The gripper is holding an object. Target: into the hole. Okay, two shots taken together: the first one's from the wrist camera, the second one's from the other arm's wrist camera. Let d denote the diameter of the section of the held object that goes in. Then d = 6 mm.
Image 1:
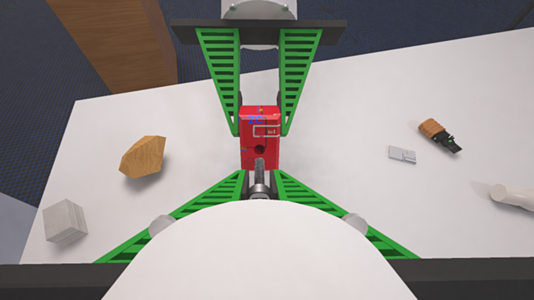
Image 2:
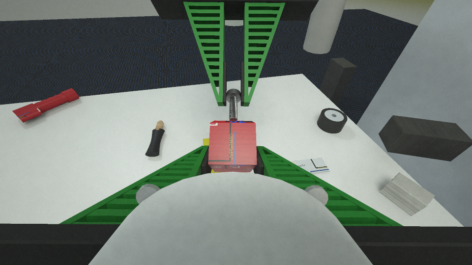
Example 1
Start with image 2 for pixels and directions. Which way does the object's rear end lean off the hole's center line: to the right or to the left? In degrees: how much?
0°
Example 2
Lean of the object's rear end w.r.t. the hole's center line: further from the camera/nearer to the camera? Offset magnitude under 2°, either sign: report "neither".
Further
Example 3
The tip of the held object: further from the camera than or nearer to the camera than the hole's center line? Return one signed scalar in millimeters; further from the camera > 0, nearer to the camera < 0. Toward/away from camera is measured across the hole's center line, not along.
3.1
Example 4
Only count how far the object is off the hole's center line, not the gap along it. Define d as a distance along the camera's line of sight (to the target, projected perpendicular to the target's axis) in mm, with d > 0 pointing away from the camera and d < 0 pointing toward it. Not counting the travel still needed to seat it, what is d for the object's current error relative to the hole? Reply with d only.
3.1
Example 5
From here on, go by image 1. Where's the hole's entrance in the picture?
(259, 149)
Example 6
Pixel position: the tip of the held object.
(259, 160)
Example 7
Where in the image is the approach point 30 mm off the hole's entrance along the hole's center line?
(259, 174)
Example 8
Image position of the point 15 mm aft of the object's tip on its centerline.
(259, 180)
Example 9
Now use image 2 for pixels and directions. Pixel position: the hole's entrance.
(233, 131)
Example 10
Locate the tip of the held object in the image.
(233, 120)
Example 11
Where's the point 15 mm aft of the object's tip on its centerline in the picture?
(233, 104)
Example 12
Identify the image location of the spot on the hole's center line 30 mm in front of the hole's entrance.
(233, 92)
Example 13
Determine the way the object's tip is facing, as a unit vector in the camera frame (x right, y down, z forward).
[-0.01, 0.81, -0.58]
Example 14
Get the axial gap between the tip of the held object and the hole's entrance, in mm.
9.2
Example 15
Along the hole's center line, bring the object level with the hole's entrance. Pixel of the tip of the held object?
(233, 132)
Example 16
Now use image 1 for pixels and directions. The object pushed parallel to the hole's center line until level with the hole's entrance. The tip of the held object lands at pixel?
(259, 154)
